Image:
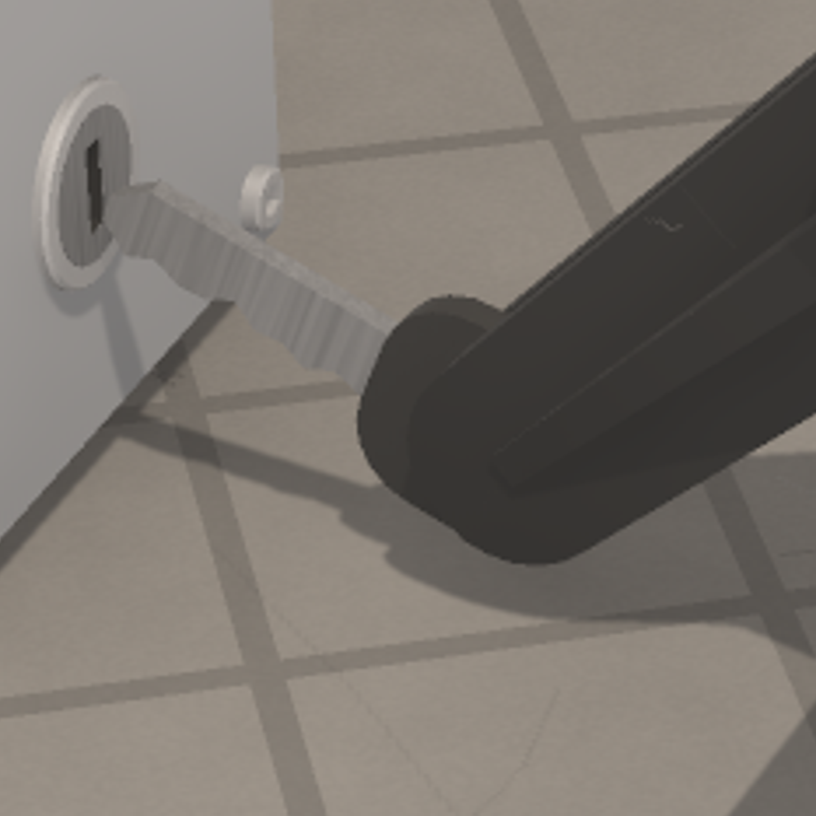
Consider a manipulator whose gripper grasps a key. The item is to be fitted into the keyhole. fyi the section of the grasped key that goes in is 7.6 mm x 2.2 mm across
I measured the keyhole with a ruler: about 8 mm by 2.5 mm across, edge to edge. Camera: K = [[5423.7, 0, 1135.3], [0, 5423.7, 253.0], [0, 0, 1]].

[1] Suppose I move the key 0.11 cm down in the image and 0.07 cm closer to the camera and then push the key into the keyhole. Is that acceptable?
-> No. That move goes the wrong way. Swing the key's back end 20° up in the image and 8° closer to the camera, pivoting on its leading end. Shift the key 0.11 cm up in the image and 0.07 cm closer to the camera. Then push it straight in.
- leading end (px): (112, 202)
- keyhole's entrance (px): (94, 185)
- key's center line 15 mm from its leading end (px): (266, 294)
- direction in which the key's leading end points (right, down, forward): [-0.86, -0.51, 0.09]
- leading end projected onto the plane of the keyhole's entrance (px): (95, 199)
